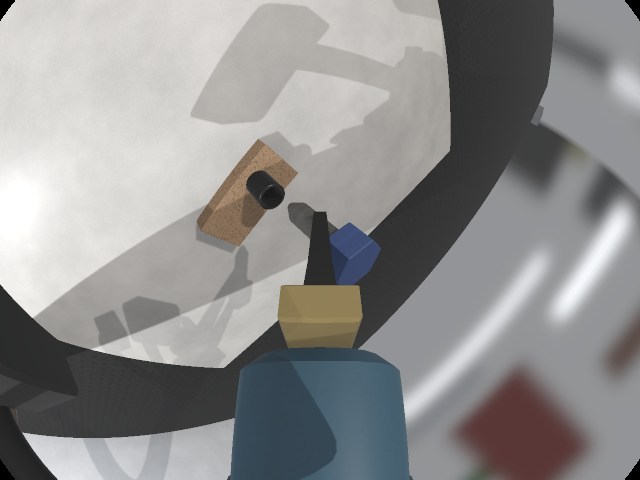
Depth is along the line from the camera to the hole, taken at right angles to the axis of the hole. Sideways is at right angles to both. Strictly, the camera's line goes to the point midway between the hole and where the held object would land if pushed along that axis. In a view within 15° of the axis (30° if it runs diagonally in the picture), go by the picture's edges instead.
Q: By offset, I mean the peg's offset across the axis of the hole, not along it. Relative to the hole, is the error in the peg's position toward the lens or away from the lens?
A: Toward the lens

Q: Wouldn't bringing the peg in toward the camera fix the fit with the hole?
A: No

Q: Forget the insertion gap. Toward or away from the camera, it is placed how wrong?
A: Too much toward the camera

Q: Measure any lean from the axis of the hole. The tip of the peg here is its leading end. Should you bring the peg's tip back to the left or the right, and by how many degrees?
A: The right, 3°

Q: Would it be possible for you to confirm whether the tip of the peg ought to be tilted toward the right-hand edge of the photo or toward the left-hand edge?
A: It ought to be tilted toward the right-hand edge.

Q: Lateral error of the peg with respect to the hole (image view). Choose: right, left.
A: Right

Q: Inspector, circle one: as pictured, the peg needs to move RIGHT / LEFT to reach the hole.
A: Left
